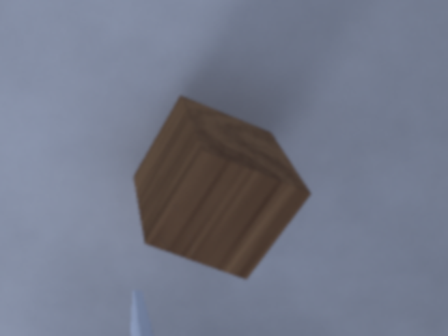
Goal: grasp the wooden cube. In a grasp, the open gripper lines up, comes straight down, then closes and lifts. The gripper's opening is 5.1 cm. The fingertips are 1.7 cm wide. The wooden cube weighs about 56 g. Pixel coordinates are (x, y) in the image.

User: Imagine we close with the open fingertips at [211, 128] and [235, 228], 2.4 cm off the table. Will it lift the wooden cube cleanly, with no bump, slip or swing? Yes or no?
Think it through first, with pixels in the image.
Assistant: Way in: a finger hits the wooden cube at [232, 267].
Answer: No
